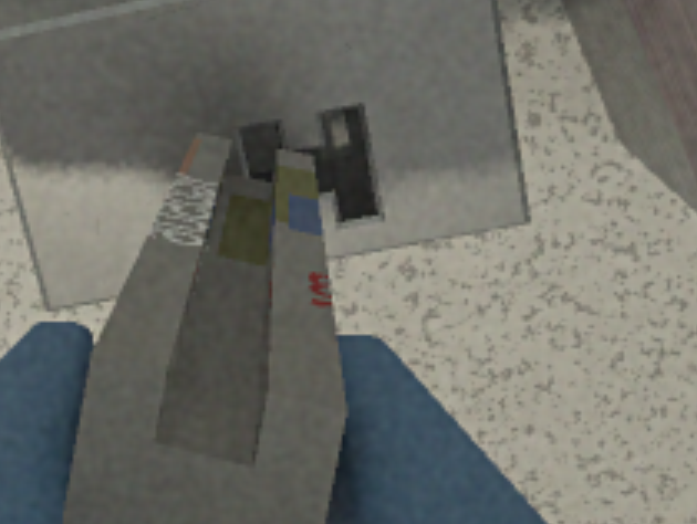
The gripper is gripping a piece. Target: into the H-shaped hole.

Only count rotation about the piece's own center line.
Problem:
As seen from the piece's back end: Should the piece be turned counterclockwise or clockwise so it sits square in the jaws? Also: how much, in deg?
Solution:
Counterclockwise, 9.3 degrees
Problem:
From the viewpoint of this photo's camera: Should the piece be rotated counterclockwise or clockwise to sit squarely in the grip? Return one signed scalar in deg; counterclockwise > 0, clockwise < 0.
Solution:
+9.3
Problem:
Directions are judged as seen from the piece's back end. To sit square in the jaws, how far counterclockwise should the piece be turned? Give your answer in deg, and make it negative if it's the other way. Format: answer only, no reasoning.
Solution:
+9.3
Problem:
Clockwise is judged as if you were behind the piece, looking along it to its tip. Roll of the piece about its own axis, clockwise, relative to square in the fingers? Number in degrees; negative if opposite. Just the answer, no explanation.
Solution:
+9.3
